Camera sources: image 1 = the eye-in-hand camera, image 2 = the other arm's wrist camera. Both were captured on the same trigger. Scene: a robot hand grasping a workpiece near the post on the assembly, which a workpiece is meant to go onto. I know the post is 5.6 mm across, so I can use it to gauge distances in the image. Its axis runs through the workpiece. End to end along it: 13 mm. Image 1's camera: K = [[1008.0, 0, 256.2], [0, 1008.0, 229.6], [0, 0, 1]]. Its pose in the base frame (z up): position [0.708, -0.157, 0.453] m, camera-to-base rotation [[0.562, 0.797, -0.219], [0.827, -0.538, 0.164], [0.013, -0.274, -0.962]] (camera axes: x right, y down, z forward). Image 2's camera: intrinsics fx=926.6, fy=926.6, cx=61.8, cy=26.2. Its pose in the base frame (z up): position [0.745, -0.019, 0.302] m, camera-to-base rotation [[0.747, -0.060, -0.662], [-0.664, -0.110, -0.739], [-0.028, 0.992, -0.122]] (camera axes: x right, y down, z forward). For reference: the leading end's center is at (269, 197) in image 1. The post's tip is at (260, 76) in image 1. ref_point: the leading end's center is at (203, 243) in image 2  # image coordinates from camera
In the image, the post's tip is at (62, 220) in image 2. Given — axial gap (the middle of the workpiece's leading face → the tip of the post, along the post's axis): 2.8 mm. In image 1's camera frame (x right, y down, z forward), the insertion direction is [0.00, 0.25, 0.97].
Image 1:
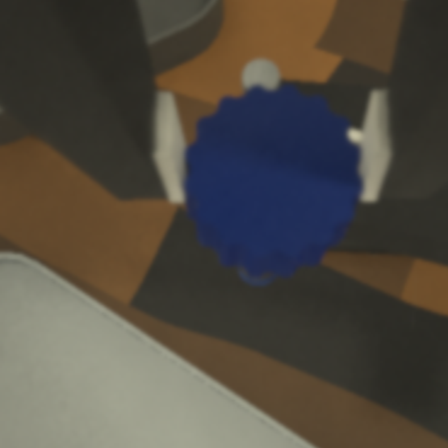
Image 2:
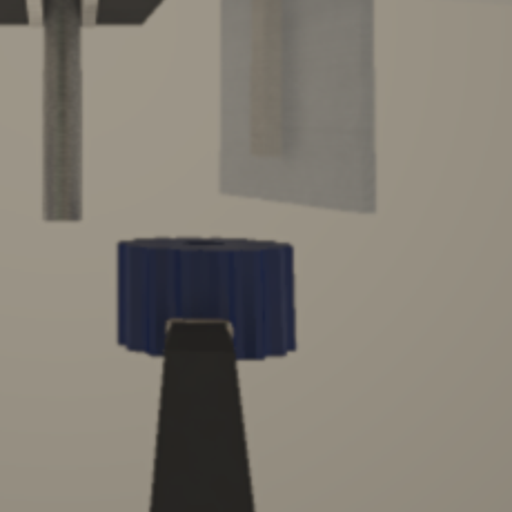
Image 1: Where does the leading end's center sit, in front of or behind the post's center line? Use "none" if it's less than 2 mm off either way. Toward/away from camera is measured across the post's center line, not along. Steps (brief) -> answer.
Image 1: leading end at (269, 197), post at (260, 76)
Image 2: leading end at (203, 243), post at (62, 220)
Let g be the gap along the axis, d the offset away from image 1's camera, and s the offset to the right in image 1
s ≈ 1.6 mm
In image 1 it looks -17.1 mm out along the axis: 0.39 g + 0.92 d - 0.01 s = -17.1
In image 2 it looks 3.1 mm out along the axis: 1.0 g - 0.01 d + 0.09 s = 3.1
Solving: g = 2.8 mm, d = -19.7 mm
So: in front
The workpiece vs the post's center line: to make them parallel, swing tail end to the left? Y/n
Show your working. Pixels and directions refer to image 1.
Leading end at (269, 197)
10 mm back along its center line: (273, 176)
If it were straight, that would be at (269, 176)
The difference has a component of 3.0 px to the right
At about 7.49 px/mm, that's 3.0 / 7.49 = 0.4 mm
Its tail end leans asin(0.4 / 10) = 2° that way, so its leading end points to the left
So: yes
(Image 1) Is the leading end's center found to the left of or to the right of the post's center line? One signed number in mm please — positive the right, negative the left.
1.6
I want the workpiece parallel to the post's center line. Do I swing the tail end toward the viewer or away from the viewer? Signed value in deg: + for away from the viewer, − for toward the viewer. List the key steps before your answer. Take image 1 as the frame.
Leading end at (269, 197)
10 mm back along its center line: (273, 176)
If it were straight, that would be at (269, 176)
The difference has a component of 0.0 px away from the viewer
At about 7.16 px/mm, that's 0.0 / 7.16 = 0.0 mm
Its tail end leans asin(0.0 / 10) = 0° that way
So: 0
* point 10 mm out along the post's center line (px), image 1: (261, 48)
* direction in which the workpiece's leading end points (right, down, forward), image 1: [-0.04, 0.25, 0.97]
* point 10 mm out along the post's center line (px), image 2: (62, 292)
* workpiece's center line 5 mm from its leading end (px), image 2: (204, 280)
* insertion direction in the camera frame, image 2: [0.00, -0.99, 0.11]
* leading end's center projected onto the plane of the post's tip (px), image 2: (203, 222)
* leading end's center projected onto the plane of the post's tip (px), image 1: (268, 202)
